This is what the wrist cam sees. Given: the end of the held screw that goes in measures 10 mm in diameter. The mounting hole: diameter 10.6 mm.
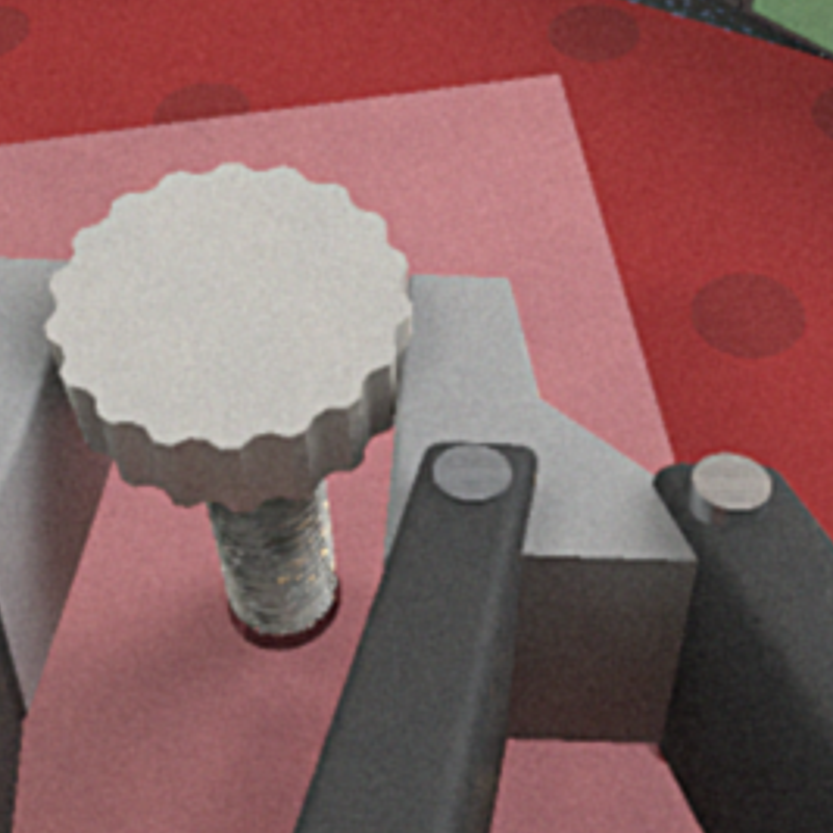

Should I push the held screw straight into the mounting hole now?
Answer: Not yet. Tilt the held screw's top 3 degrees left and 5 degrees away from the camera, pivoting on its tip. Then push it straight in.
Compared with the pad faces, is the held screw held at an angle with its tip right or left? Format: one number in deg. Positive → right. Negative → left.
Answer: 0
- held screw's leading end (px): [282, 587]
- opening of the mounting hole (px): [285, 599]
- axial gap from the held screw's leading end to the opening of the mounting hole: 0.002 m
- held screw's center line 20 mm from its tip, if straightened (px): [245, 461]
